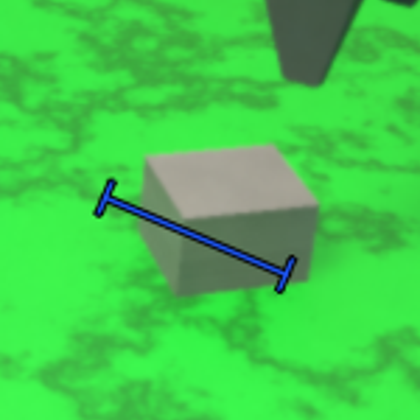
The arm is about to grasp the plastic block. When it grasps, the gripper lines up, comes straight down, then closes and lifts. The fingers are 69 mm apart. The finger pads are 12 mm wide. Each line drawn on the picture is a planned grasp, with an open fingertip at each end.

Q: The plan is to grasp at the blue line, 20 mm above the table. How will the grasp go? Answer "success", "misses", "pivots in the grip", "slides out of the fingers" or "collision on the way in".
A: slides out of the fingers
